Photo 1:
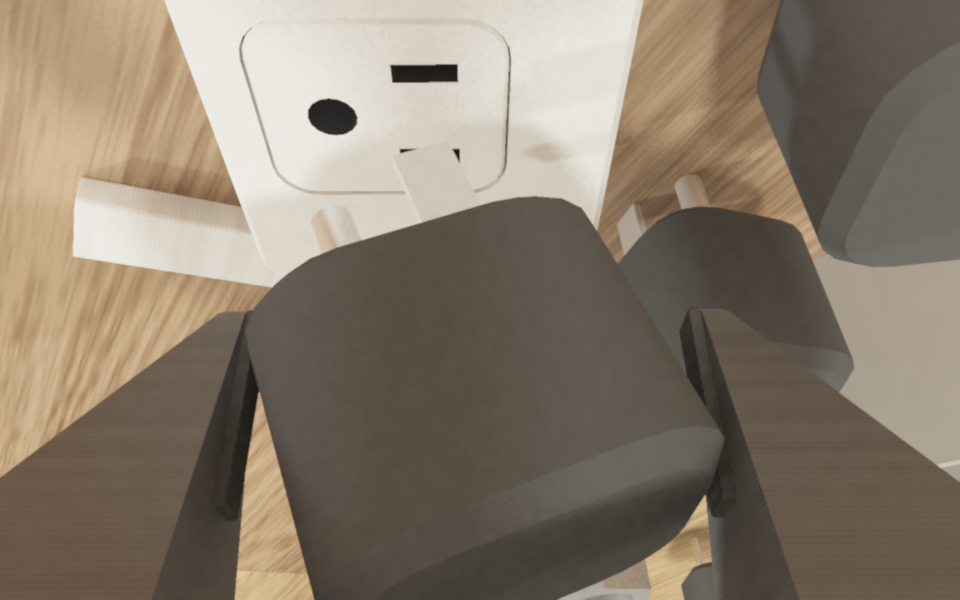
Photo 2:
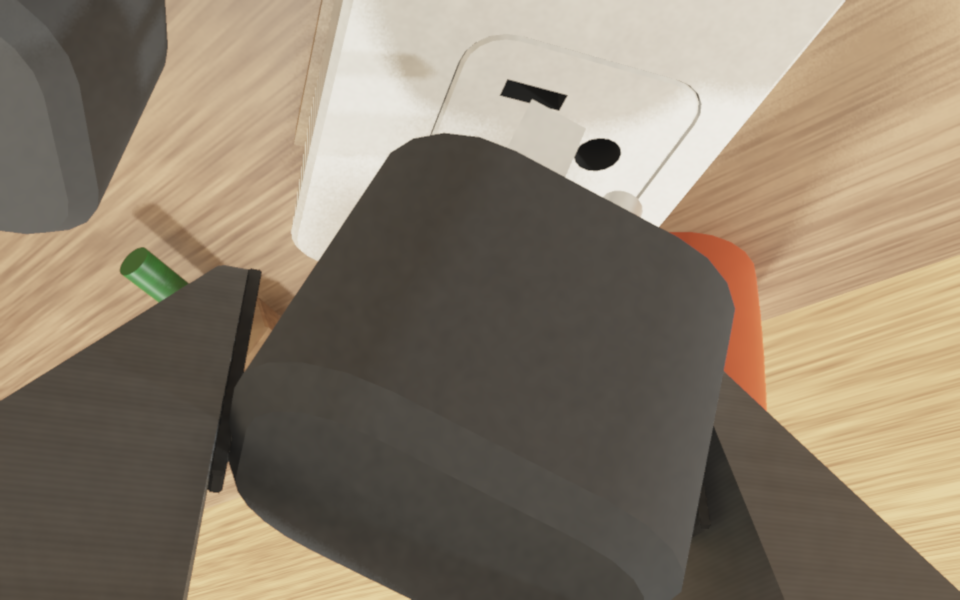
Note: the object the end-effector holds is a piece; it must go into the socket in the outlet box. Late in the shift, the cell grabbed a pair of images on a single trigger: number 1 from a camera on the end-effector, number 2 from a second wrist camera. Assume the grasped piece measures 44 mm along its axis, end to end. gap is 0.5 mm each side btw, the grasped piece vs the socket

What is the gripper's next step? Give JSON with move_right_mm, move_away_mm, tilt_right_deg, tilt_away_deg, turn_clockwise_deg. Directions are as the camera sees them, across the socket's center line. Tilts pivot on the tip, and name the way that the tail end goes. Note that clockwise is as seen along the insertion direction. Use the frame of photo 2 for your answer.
{"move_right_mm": -2.1, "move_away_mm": 3.7, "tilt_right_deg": 19, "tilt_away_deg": 9, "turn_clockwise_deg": 0}
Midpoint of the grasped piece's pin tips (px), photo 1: (380, 203)
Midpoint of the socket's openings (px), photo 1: (383, 117)
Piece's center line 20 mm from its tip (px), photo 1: (439, 342)
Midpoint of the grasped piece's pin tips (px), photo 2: (575, 179)
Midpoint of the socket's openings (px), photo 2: (553, 144)
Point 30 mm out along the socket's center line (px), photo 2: (571, 360)
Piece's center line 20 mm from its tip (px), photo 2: (520, 312)
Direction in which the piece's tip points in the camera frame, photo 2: [0.34, -0.72, 0.61]
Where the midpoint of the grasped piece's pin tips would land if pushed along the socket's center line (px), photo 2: (569, 119)
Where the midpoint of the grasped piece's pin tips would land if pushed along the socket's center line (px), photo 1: (385, 143)
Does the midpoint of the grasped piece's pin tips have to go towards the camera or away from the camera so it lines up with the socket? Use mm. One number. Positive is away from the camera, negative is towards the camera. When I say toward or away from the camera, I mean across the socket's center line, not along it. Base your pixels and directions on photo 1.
-4.2
